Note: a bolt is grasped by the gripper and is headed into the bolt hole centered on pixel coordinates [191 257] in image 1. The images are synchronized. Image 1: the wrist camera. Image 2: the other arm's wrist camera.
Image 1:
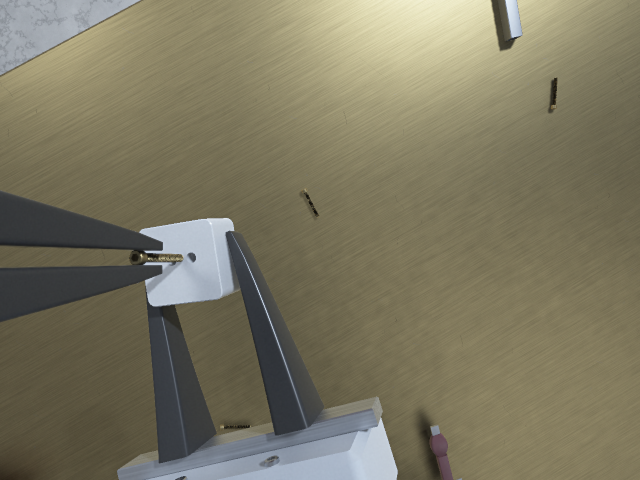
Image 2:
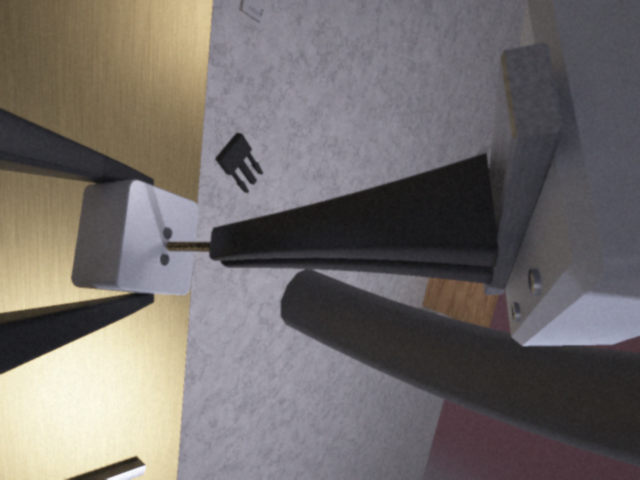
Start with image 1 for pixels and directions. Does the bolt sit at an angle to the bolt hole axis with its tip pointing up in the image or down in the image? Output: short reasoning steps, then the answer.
Tip at (180, 258)
20 mm back along its center line: (144, 257)
If it were straight, that would be at (145, 264)
The difference has a component of 6.7 px up in the image
At about 3.23 px/mm, that's 6.7 / 3.23 = 2.1 mm
Its back end leans asin(2.1 / 20) = 6° that way, so its tip points down in the image
Final answer: Down
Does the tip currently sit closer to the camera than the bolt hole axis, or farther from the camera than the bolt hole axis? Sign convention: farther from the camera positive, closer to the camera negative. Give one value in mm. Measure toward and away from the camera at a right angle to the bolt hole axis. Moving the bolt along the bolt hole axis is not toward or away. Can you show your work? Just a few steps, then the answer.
Image 1: tip at (180, 258), bolt hole at (191, 257)
Image 2: tip at (169, 246), bolt hole at (164, 259)
Let g be the gap along the axis, d the offset away from image 1's camera, and s the offset downward in image 1
s ≈ -0.6 mm
In image 1 it looks 3.7 mm out along the axis: 0.51 g + 0.86 d = 3.7
In image 2 it looks 1.1 mm out along the axis: 0.72 g + 0.07 d - 0.69 s = 1.1
Solving: g = 0.6 mm, d = 4.0 mm
Final answer: +4.0
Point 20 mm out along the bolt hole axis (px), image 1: (157, 264)
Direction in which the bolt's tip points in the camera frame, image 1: [0.24, 0.04, 0.97]
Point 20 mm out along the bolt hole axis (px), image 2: (220, 259)
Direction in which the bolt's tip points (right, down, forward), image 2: [-0.95, 0.00, 0.32]
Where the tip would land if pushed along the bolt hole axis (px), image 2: (167, 246)
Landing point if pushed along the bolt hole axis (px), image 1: (181, 257)
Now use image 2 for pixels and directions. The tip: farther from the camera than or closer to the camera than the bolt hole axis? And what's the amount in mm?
Farther, 1.1 mm
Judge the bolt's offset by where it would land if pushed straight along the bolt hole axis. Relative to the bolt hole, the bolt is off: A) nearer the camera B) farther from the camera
B
